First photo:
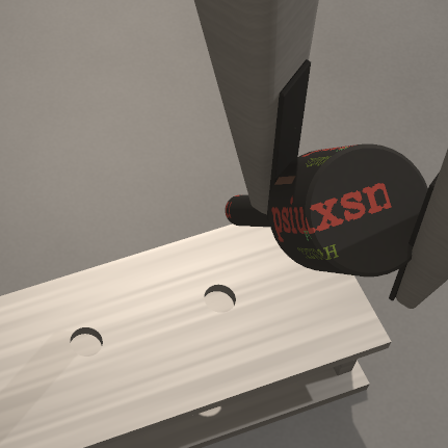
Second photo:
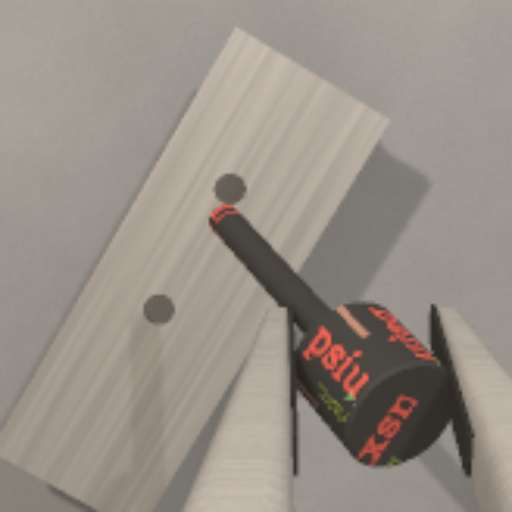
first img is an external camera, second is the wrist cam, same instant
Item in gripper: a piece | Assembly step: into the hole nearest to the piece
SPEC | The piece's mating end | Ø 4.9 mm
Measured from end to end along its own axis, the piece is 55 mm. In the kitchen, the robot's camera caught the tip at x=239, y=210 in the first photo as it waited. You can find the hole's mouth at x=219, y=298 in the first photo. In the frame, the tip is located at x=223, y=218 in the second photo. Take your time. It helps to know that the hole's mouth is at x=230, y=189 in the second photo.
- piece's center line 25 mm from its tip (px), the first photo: x=289, y=210
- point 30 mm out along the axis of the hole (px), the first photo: x=244, y=207
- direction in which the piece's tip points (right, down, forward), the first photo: [-0.16, 0.02, 0.99]
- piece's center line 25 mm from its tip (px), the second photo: x=294, y=297
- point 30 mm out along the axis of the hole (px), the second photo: x=224, y=208
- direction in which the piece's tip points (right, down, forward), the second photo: [-0.43, -0.50, 0.75]
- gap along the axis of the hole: 30.8 mm
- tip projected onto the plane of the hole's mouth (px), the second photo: x=230, y=197
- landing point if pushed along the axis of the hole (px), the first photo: x=214, y=303

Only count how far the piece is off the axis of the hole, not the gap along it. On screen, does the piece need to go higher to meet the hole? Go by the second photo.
Yes

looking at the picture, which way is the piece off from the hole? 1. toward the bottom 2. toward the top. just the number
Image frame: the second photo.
1

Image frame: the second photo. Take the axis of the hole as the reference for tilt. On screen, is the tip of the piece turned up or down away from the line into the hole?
up

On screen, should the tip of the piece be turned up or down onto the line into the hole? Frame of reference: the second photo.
down

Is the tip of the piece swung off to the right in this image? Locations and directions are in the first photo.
No.

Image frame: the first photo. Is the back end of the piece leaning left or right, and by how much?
Right, 16°
